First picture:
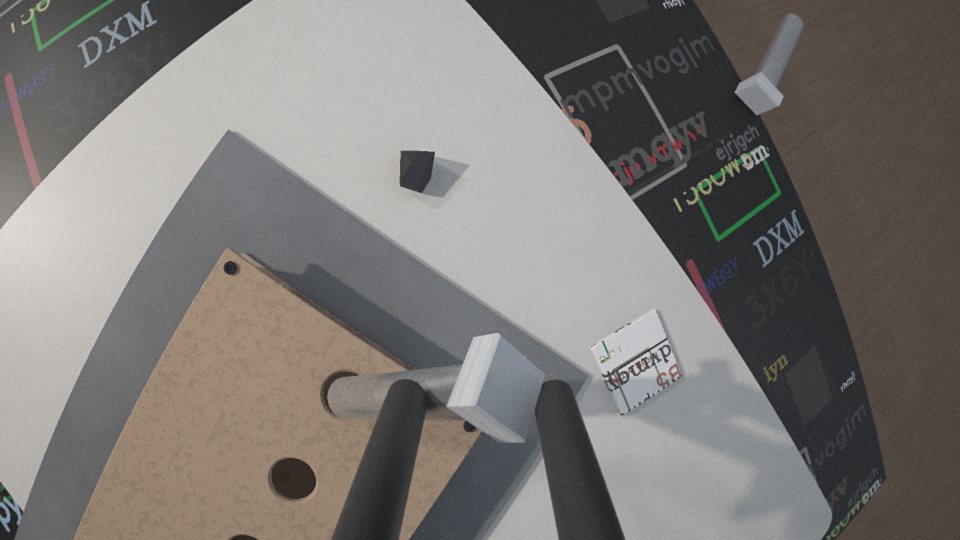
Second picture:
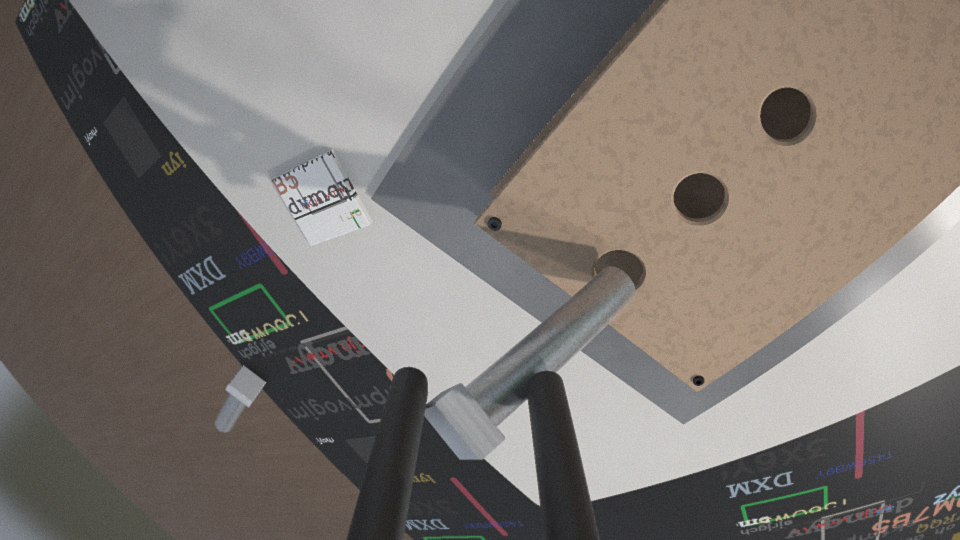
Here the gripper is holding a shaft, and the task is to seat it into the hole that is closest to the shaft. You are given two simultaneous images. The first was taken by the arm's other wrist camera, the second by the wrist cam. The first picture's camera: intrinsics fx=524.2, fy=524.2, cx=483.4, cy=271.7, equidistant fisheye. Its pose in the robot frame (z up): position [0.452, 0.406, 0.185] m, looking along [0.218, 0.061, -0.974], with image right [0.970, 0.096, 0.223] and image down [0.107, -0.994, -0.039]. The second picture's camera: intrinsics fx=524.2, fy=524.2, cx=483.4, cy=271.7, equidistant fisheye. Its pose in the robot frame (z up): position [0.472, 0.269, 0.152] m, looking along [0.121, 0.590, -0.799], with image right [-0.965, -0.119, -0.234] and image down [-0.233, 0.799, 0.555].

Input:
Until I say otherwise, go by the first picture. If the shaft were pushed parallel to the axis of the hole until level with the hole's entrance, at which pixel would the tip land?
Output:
(346, 394)

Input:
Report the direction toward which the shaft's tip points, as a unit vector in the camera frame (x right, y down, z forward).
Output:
[-0.71, 0.21, 0.68]

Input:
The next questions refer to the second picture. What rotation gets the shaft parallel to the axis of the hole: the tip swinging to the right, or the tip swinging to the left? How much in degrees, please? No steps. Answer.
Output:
Left, 34 deg

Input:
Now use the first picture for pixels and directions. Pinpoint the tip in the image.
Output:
(345, 397)

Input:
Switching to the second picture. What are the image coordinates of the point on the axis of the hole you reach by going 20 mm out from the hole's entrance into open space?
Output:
(617, 307)

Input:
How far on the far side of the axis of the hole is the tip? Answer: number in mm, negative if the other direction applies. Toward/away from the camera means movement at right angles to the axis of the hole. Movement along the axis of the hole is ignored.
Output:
0.5

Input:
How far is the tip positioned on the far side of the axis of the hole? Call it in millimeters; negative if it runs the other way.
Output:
0.5

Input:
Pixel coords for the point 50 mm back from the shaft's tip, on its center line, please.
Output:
(516, 376)

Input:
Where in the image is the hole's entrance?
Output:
(618, 272)

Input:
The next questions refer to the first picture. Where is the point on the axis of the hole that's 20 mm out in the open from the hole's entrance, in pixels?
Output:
(344, 407)

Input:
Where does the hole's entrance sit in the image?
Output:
(346, 395)

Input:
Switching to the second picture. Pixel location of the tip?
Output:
(618, 284)

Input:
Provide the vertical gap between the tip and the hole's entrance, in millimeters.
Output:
6.6 mm

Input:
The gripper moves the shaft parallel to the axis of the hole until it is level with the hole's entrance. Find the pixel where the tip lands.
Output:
(618, 273)

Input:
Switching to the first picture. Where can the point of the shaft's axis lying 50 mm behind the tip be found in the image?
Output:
(439, 393)

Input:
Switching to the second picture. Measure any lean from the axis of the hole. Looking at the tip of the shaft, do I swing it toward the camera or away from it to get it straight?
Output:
Away
